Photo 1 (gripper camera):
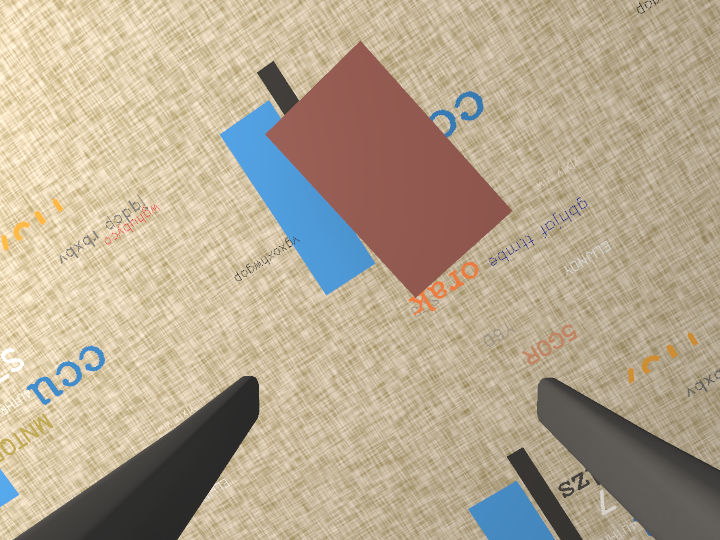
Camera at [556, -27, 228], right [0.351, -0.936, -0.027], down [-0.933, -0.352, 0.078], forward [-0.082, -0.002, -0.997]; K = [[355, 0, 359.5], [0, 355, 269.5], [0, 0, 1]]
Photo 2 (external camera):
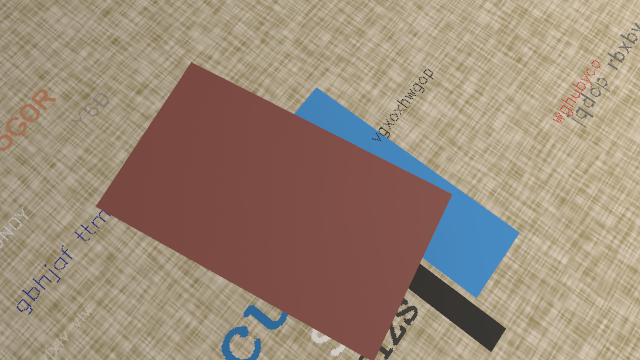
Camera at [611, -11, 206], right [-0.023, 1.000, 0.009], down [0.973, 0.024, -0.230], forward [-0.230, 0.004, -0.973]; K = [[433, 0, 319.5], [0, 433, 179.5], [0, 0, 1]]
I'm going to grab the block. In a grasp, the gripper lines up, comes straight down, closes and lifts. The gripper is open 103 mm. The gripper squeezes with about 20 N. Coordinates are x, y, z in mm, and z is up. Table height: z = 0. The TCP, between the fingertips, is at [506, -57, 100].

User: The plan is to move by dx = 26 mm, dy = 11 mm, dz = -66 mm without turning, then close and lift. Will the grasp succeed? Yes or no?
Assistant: No

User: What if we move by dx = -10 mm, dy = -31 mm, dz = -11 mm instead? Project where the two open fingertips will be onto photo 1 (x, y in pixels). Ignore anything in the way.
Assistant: [329, 434] and [585, 437]

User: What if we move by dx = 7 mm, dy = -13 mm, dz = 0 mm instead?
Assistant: [298, 392] and [578, 394]

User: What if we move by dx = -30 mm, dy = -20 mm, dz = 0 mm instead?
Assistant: [281, 485] and [555, 489]

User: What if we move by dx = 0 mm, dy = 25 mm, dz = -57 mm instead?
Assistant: [247, 334] and [441, 335]

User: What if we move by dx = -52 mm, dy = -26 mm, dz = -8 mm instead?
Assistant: [282, 524] and [537, 529]

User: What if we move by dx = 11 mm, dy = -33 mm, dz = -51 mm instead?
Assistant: [357, 356] and [559, 357]

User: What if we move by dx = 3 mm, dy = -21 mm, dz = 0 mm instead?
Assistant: [313, 409] and [592, 411]

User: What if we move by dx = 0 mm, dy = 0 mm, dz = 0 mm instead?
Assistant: [258, 397] and [536, 399]
